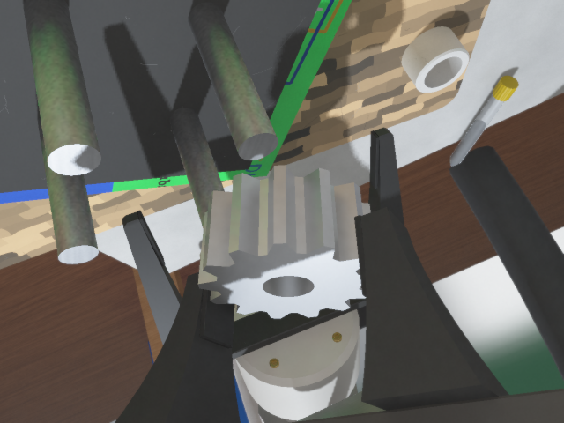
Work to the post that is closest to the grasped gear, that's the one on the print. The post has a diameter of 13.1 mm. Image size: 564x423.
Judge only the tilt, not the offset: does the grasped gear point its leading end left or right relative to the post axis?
Right
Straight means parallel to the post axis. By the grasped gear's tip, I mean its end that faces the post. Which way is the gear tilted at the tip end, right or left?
Right
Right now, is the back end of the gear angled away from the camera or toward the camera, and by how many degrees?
Toward the camera, 9.0 degrees
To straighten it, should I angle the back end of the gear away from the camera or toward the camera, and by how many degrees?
Away from the camera, 9.0 degrees
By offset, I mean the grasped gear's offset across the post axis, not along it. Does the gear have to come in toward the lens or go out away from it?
in
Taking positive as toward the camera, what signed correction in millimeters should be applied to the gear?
+1 mm
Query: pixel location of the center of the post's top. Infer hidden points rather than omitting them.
(258, 147)
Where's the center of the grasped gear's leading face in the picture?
(287, 216)
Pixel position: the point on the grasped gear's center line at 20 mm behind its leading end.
(288, 279)
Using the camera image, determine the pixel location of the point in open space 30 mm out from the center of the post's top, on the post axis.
(291, 228)
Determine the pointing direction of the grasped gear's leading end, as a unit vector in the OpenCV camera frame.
[-0.01, -0.84, 0.54]
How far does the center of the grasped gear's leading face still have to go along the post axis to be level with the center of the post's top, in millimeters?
25 mm
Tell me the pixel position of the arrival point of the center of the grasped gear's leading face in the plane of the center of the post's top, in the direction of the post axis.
(259, 148)
